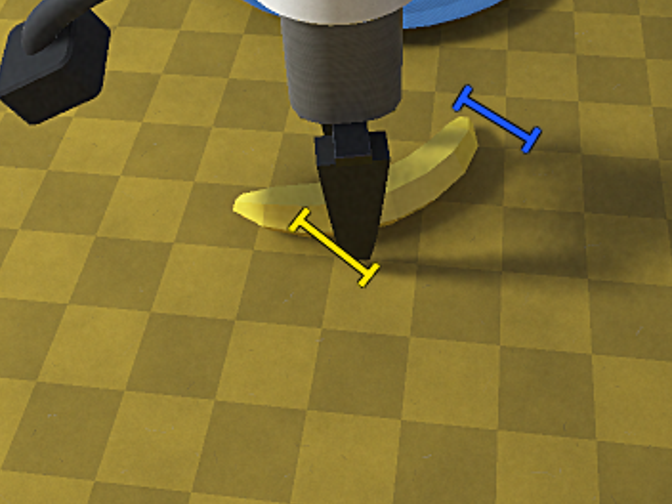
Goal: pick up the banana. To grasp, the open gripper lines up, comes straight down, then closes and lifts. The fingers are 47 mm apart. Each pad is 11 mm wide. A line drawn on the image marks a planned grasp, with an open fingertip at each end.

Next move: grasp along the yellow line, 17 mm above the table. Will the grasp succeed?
No
